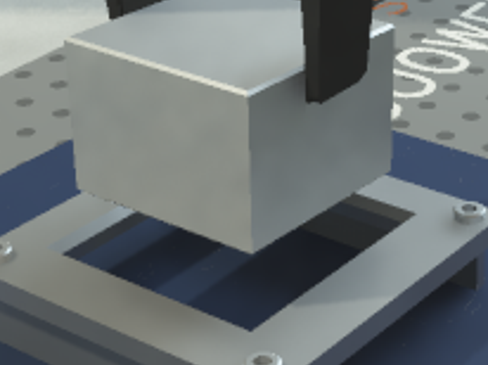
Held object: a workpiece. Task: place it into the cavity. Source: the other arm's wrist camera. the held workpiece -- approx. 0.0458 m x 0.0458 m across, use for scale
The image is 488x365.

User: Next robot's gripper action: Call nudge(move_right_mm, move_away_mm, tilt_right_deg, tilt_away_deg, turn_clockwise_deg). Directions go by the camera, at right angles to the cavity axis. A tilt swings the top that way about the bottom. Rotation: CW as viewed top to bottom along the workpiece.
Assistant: nudge(-1.2, -0.7, -2, -2, 1)
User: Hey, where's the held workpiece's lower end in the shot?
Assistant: (237, 182)
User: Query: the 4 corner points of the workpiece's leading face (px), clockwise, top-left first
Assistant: (82, 191), (224, 121), (386, 173), (251, 254)
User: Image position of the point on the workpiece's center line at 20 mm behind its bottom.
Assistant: (234, 92)
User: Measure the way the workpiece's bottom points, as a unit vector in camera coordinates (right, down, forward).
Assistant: [-0.02, 0.88, 0.48]
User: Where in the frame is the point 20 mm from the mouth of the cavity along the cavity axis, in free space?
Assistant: (228, 144)
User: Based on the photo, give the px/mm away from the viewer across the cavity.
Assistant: 2.3
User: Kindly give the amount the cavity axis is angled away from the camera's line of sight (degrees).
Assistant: 60
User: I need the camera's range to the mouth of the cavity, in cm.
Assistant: 30.8 cm
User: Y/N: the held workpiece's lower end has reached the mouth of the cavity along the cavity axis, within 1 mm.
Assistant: No
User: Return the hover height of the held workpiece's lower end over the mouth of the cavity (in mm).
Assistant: 10.9
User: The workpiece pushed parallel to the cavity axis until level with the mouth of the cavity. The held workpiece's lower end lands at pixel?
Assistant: (240, 228)
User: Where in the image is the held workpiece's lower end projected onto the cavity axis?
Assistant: (231, 184)
